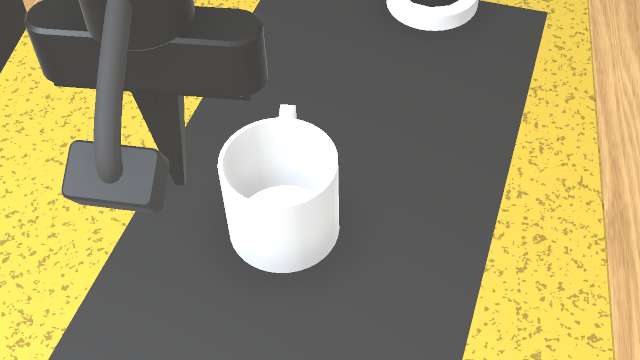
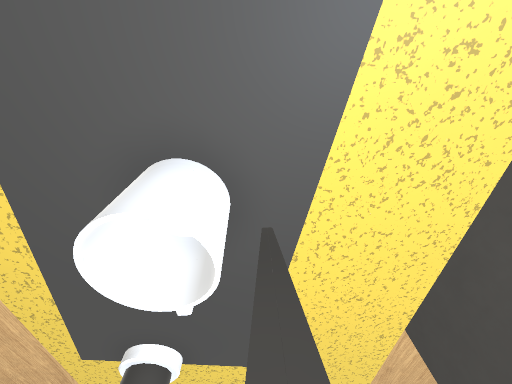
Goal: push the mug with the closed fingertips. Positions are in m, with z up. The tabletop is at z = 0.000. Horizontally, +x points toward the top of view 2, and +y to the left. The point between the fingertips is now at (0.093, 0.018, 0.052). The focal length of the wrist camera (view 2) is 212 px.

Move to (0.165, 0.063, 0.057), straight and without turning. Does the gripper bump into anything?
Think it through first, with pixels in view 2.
Path of the gripper's tip: (266, 229) to (184, 129)
Height above the table: 0.052 m to 0.057 m
Nothing is in the way.
Answer: No

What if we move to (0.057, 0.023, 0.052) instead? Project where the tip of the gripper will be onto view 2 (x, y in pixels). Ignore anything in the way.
(258, 264)

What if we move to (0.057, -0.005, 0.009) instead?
(286, 229)
